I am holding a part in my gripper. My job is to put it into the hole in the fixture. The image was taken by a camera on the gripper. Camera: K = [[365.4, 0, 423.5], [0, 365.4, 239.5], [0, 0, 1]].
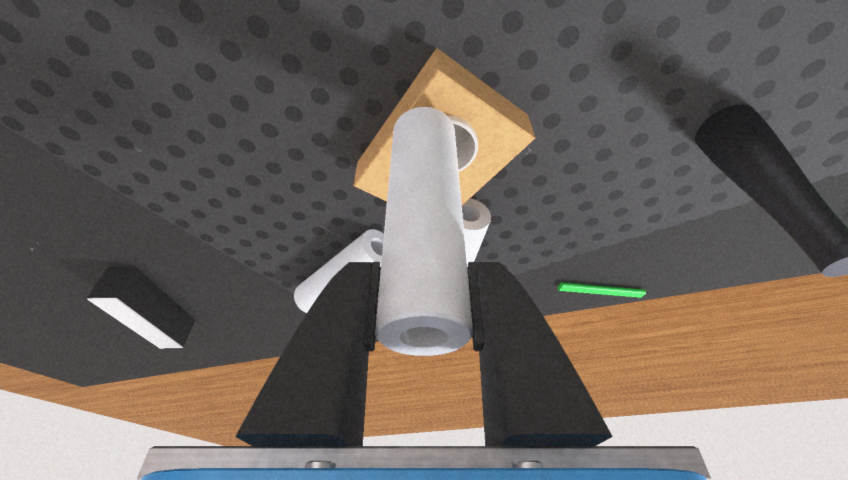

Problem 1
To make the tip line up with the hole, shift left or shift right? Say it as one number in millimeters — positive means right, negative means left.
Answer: +8.6
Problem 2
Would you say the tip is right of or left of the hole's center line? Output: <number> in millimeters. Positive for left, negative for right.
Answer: +8.6
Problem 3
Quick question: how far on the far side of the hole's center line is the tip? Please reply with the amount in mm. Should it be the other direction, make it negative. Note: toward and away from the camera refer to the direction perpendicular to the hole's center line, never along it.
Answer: -11.9
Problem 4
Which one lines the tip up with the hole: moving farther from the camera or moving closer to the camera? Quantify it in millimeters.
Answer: 11.9 mm farther
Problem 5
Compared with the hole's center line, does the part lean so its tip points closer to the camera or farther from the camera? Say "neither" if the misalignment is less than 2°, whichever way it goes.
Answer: neither
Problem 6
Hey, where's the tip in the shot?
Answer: [424, 135]
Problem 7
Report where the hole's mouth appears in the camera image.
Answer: [444, 149]
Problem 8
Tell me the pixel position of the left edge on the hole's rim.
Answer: [414, 150]
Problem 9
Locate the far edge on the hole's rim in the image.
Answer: [444, 173]
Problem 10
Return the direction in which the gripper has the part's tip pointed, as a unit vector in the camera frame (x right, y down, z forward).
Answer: [0.00, -0.77, 0.63]
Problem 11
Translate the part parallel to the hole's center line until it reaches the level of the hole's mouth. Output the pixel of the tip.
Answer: [424, 127]
